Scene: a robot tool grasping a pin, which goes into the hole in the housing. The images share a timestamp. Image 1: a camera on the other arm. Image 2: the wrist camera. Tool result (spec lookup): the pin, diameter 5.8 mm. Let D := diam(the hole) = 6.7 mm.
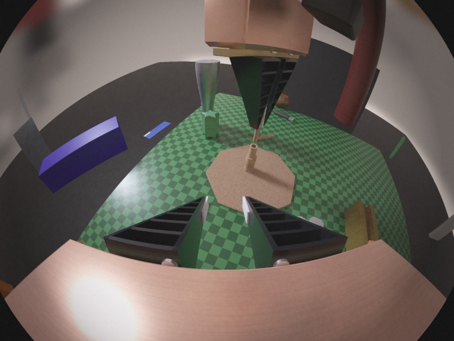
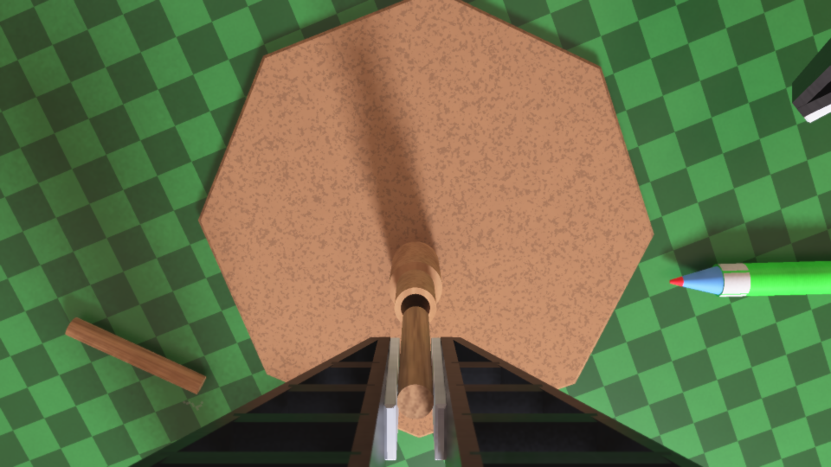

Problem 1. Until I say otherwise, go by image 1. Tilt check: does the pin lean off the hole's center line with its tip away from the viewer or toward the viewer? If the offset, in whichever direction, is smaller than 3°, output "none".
none
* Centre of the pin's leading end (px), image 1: (255, 140)
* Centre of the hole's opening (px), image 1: (253, 146)
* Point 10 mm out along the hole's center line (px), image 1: (255, 139)
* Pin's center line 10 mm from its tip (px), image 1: (256, 134)
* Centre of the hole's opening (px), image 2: (415, 307)
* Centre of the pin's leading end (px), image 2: (415, 319)
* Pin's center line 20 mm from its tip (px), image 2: (415, 352)
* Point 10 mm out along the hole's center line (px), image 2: (415, 321)
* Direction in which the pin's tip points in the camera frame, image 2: [0.00, -0.18, 0.98]
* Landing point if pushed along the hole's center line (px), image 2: (415, 307)
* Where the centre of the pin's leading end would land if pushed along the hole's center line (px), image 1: (253, 146)
